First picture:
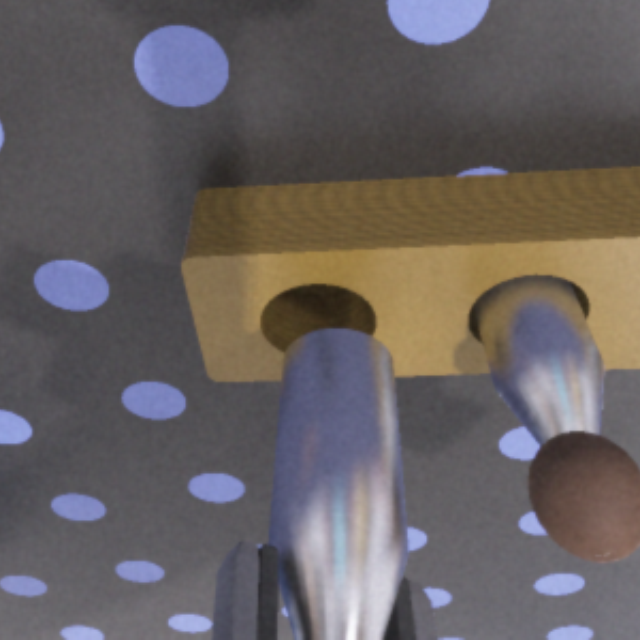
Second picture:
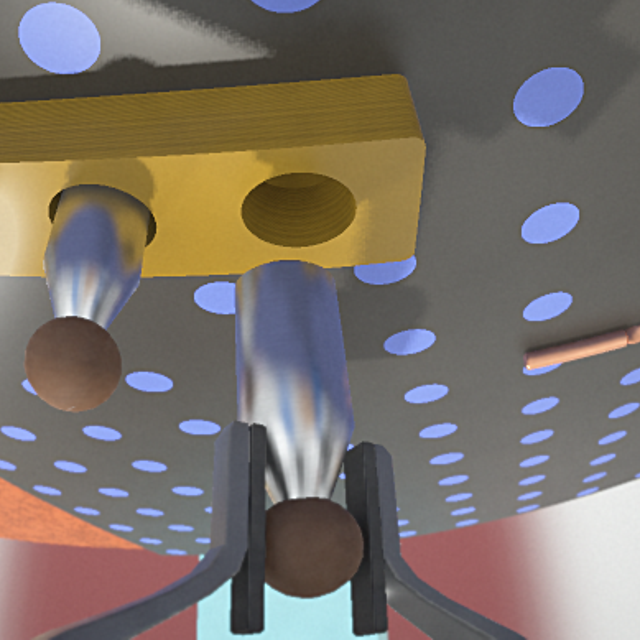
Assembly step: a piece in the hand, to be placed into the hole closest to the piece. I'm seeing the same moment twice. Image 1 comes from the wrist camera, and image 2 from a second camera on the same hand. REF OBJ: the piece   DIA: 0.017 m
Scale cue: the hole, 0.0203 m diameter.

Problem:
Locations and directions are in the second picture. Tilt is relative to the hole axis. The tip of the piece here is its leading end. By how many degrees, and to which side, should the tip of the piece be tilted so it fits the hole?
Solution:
2° to the right
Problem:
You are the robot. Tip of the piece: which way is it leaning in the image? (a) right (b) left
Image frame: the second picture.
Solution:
b
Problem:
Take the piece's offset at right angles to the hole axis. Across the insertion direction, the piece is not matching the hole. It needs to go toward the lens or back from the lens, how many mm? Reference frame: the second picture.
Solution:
Toward the lens, 6 mm.
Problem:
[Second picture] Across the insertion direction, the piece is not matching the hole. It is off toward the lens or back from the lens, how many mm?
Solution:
Back from the lens, 6 mm.
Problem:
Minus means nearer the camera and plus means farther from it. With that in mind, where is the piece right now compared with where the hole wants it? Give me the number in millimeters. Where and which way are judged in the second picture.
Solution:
+6 mm
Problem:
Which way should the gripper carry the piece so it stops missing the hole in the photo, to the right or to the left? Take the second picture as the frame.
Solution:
It should carry it to the right.
